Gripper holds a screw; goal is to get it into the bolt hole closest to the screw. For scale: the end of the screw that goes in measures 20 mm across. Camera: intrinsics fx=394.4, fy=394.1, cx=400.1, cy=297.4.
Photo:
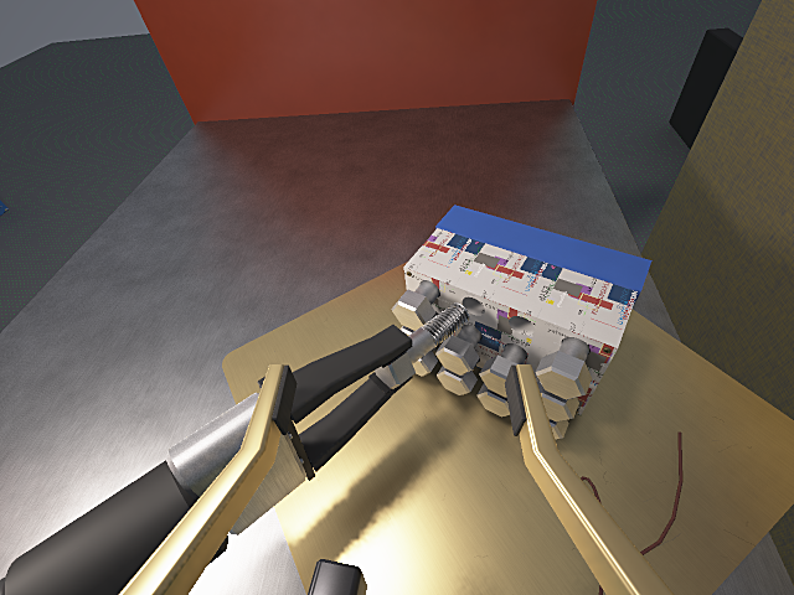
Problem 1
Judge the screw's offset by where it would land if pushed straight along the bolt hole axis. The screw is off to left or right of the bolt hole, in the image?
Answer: Left
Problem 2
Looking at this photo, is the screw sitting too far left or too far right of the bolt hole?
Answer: It's sitting too far left.
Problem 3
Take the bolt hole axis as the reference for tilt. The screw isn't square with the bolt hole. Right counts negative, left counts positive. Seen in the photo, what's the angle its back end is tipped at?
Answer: 16°
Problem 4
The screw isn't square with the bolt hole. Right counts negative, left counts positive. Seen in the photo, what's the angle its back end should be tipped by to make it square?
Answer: -16°
